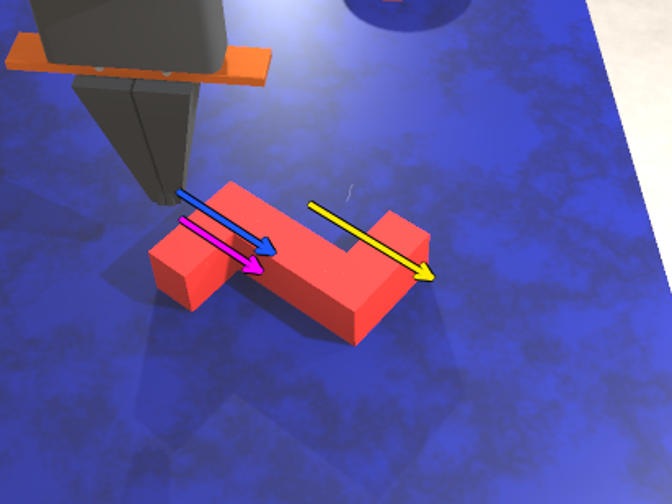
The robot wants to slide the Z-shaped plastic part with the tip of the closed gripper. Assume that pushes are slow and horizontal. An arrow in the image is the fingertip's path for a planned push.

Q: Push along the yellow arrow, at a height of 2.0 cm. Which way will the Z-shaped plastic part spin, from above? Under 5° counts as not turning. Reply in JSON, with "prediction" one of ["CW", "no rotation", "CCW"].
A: {"prediction": "CW"}
